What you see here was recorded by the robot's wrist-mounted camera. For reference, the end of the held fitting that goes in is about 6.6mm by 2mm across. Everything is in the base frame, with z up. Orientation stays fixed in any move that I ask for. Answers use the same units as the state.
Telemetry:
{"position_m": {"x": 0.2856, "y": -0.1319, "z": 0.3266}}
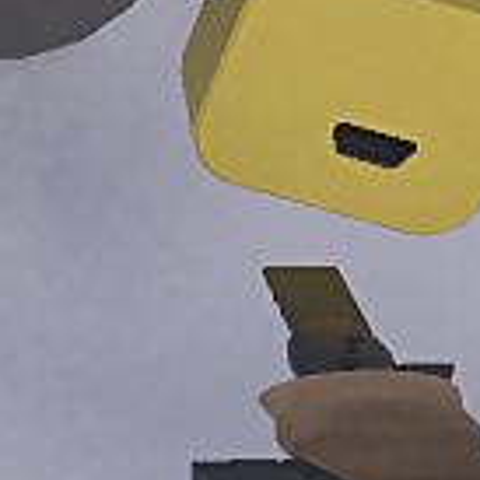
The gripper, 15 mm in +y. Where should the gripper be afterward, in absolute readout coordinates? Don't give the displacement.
{"x": 0.2856, "y": -0.1169, "z": 0.3266}
